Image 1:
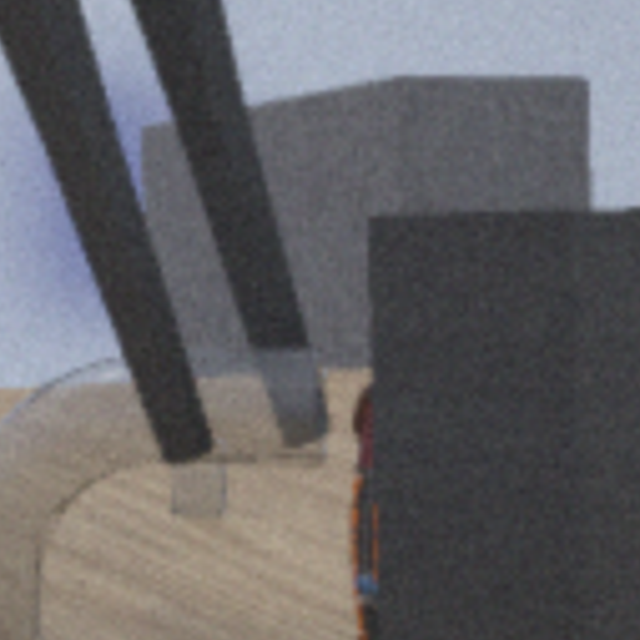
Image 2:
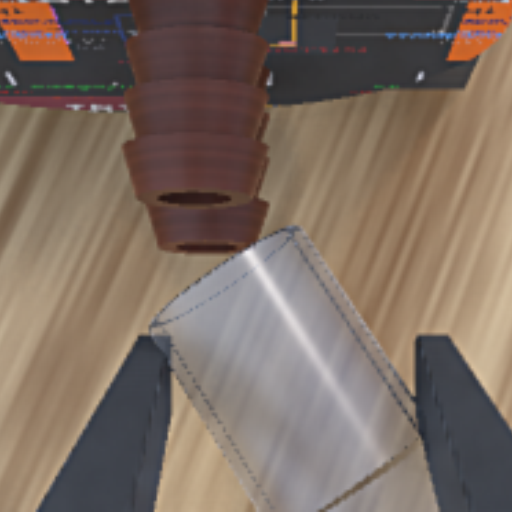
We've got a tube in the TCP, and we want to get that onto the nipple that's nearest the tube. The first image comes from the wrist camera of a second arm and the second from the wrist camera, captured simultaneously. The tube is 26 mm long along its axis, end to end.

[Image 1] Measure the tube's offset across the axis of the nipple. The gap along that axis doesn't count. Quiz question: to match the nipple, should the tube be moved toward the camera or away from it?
Away from it
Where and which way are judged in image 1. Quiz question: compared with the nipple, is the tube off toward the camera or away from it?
Toward it
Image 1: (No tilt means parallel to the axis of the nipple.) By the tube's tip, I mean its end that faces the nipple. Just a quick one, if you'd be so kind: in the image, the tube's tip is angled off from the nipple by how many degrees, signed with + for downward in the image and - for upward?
-4°
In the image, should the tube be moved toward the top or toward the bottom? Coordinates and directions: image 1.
Bottom
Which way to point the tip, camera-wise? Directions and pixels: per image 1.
Toward the camera.
